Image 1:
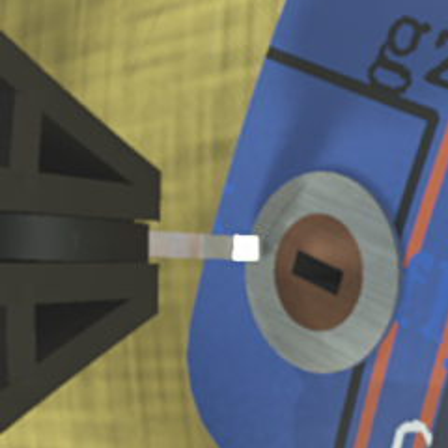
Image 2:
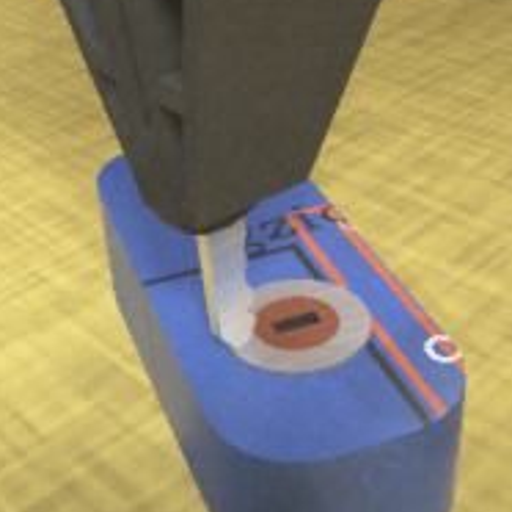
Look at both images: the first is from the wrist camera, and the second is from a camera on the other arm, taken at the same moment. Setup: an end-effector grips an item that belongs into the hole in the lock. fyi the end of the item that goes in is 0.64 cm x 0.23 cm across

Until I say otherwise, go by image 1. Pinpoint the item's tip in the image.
[255, 248]
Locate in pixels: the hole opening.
[317, 272]
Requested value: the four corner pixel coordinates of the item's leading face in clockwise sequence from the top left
[250, 237], [262, 238], [261, 259], [249, 259]
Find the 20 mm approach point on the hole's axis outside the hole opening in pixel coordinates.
[191, 272]
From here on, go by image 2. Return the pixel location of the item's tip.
[237, 341]
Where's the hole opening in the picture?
[296, 322]
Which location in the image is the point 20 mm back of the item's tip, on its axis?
[220, 220]
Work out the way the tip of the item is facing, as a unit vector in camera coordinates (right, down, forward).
[0.10, 0.88, 0.47]
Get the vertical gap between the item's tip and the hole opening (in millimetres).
0 mm
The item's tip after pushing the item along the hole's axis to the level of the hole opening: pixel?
[237, 342]
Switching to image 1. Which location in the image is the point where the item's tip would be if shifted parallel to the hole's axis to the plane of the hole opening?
[256, 248]
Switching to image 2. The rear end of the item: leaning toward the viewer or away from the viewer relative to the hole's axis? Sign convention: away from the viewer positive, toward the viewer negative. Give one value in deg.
-1
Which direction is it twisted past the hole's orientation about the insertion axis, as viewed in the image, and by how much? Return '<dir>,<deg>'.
counterclockwise,19
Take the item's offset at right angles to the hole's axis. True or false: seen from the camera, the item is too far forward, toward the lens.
True
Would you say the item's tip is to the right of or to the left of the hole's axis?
Left
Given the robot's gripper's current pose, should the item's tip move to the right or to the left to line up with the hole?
Right
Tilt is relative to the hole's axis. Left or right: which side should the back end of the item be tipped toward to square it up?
Right
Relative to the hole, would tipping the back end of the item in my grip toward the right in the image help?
Yes
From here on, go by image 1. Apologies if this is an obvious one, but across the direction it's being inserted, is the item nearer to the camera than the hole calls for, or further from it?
further
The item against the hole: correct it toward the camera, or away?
toward the camera
